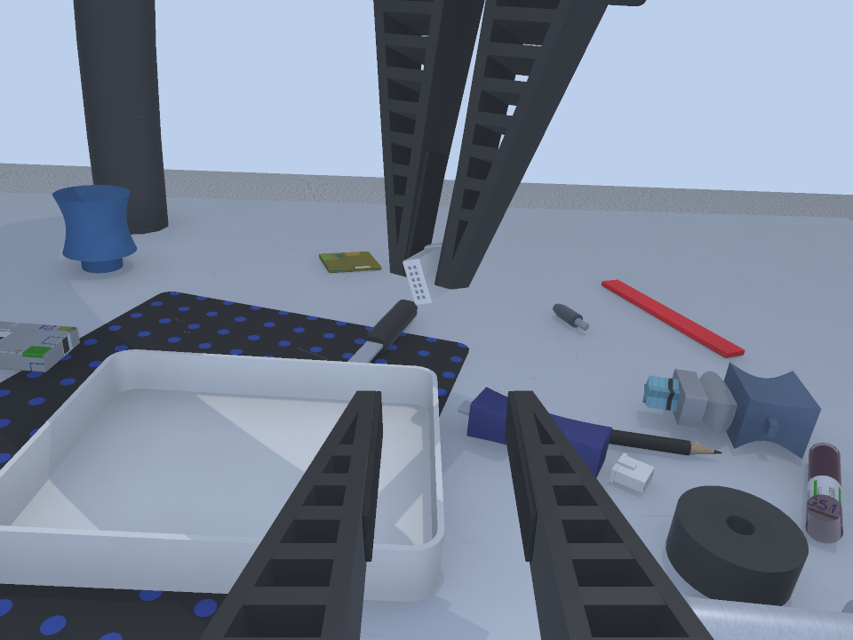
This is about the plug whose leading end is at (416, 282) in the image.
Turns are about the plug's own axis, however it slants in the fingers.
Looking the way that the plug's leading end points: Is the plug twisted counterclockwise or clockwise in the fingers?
Clockwise
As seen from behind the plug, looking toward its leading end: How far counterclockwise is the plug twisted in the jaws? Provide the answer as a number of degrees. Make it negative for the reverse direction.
-22
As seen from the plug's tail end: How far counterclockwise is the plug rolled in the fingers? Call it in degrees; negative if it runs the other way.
-22
